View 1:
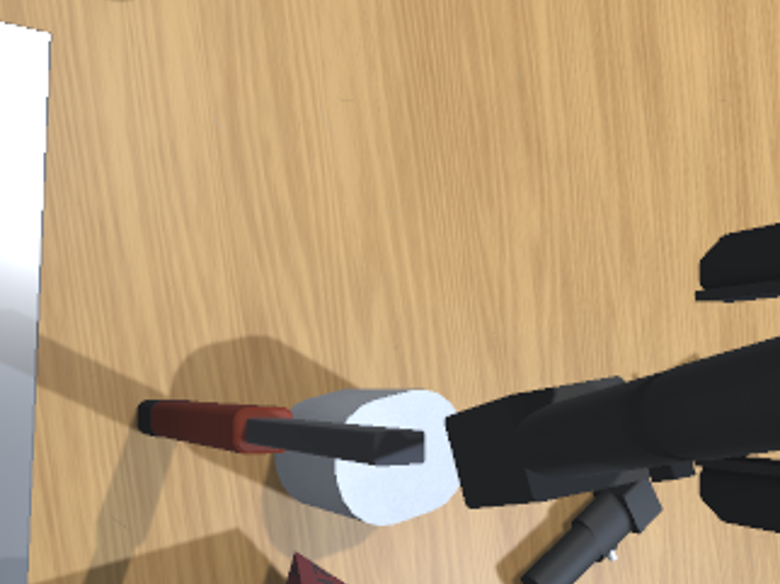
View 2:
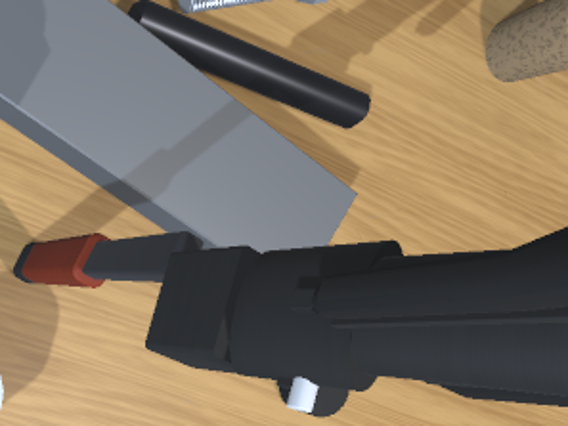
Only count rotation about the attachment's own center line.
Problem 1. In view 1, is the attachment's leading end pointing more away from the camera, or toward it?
Away

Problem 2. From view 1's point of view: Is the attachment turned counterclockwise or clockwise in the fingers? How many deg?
Counterclockwise, 8°

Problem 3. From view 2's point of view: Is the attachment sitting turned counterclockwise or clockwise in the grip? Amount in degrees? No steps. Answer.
Counterclockwise, 8°

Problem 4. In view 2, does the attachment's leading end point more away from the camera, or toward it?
Away

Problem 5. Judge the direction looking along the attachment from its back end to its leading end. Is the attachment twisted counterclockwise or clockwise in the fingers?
Counterclockwise

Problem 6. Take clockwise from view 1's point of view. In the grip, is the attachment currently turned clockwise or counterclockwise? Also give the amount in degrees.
Counterclockwise, 8°
